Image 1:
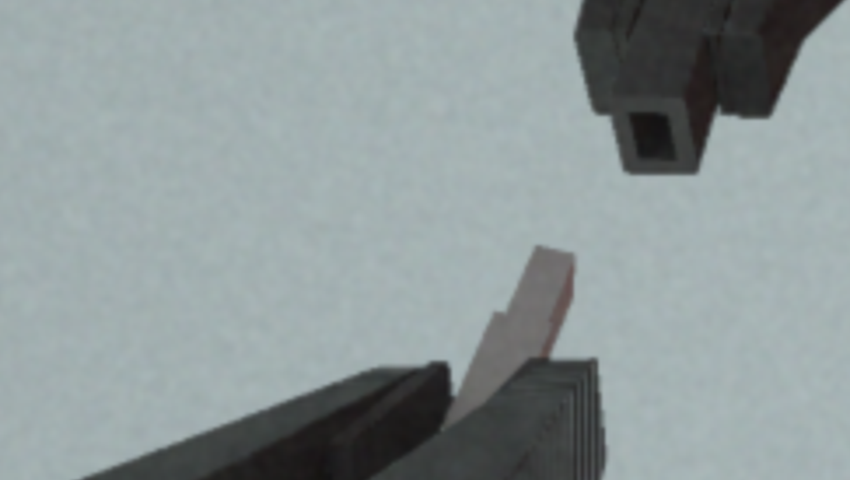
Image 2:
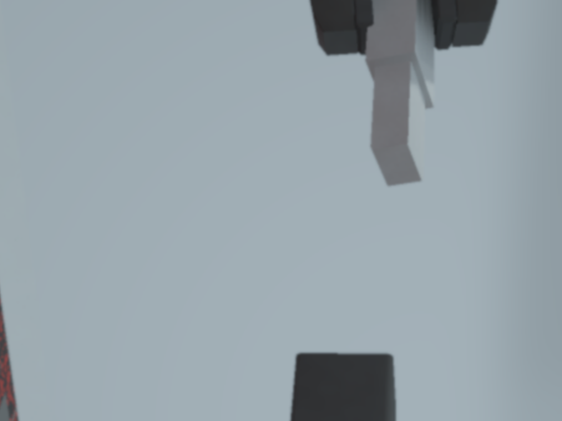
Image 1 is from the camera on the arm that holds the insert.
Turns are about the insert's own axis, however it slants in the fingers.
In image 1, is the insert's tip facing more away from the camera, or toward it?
Away
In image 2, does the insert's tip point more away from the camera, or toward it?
Toward
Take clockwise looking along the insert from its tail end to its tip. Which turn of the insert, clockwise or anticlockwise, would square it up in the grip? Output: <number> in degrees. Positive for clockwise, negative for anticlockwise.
-14
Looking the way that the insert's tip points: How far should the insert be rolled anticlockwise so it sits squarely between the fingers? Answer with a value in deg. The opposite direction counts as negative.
14
